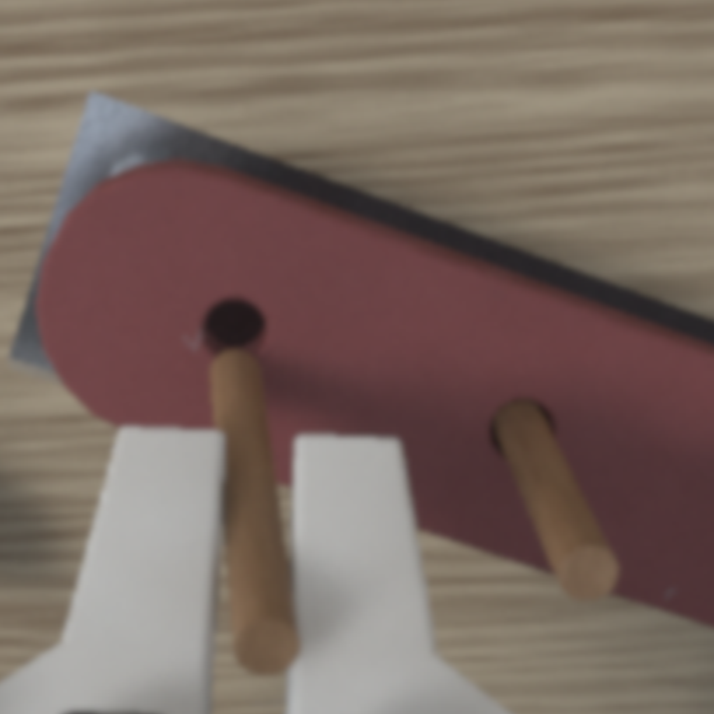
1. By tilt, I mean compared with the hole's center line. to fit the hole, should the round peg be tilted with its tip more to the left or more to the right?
right

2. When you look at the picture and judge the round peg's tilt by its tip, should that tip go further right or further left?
The tip should go further right.

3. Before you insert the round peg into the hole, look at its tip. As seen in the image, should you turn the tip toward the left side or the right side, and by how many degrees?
The right side, 3 degrees

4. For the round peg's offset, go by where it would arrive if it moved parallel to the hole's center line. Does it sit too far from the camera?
Yes.

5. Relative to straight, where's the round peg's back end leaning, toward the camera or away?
It's leaning away from the camera.

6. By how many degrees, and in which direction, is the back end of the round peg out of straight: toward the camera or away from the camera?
7°, away from the camera
